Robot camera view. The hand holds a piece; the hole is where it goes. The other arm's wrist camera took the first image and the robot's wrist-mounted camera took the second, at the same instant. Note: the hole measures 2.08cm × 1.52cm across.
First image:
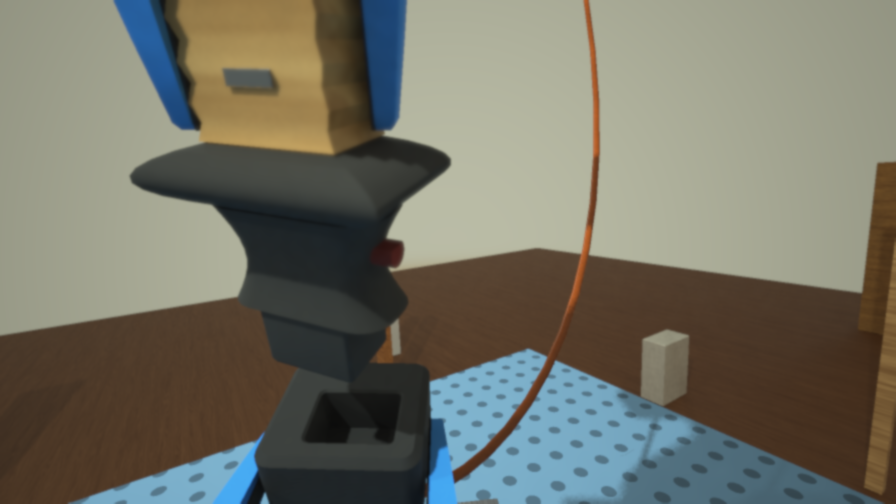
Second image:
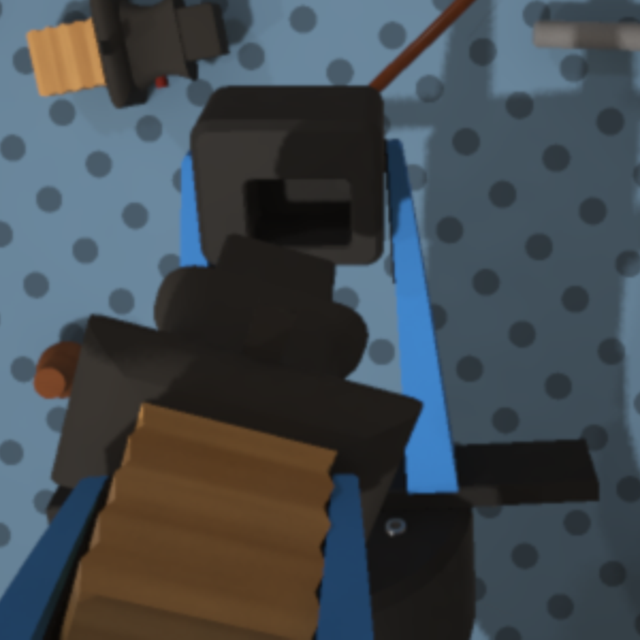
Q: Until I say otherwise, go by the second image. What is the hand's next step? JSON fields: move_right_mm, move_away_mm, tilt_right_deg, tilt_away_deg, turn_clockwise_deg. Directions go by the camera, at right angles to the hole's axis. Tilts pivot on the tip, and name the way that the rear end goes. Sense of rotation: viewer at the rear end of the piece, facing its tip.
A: {"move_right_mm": 2.1, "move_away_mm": -1.9, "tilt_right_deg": 0, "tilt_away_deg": 0, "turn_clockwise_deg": -19}

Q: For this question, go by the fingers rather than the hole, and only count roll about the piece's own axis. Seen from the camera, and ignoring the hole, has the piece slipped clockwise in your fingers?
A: Yes
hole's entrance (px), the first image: (355,414)
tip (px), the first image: (331,350)
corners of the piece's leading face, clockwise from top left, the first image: (273,360), (314,322), (386,340), (352,383)
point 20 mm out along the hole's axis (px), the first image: (345,350)
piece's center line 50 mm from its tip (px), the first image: (290,108)
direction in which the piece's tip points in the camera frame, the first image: [0.00, 0.89, 0.46]
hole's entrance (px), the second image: (299,214)
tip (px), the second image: (272,278)
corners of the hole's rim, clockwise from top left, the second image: (244,181), (349,180), (351,247), (250,247)
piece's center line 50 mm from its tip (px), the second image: (220,499)
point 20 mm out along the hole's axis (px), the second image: (287,268)
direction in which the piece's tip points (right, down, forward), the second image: [0.00, -0.37, 0.93]
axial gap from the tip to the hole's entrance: 21 mm
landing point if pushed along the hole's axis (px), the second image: (286,220)
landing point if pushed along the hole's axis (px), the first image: (343,419)
